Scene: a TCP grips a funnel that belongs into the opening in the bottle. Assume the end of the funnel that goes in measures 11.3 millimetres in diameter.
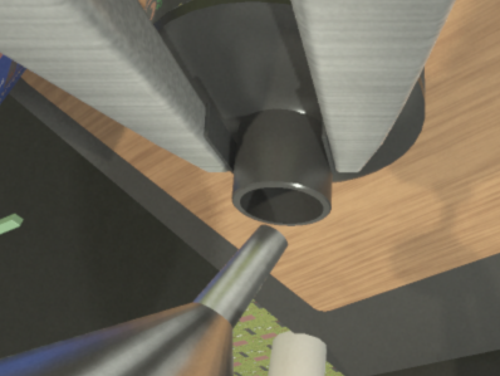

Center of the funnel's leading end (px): (273, 237)
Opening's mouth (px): (282, 206)
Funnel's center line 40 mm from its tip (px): (176, 363)
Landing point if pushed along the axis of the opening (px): (274, 217)
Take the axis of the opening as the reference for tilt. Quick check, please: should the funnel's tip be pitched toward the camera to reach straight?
Yes
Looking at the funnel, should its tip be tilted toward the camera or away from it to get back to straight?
toward
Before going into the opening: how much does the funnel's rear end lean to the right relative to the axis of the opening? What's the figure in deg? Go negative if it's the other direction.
-28
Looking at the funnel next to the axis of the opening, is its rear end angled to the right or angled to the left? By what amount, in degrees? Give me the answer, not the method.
Left, 28°
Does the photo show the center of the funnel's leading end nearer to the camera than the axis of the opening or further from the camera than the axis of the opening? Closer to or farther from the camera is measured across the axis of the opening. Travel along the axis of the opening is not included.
Further
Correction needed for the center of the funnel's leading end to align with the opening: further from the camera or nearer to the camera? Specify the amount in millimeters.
Nearer, 6.8 mm
